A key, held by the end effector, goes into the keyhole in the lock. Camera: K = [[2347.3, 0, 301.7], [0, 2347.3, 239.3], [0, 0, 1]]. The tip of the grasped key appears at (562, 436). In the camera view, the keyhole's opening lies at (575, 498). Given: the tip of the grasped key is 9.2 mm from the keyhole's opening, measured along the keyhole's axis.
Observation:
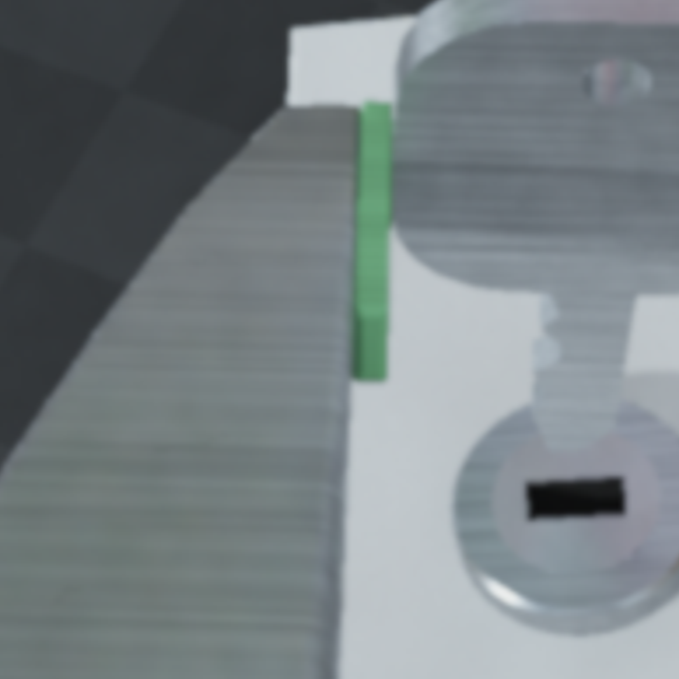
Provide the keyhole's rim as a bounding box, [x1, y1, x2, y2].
[525, 475, 627, 521]
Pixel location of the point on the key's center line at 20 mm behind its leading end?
(586, 269)
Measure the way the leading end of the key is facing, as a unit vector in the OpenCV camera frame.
[0.01, 0.61, 0.79]
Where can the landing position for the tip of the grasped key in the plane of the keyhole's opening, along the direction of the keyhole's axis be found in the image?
(574, 497)
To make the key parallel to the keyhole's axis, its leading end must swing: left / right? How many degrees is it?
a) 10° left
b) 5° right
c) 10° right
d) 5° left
c
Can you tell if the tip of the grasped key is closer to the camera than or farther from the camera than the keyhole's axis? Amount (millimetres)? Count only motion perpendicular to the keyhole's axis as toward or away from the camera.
0 mm
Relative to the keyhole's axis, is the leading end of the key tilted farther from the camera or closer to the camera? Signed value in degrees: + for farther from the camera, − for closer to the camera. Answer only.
-1
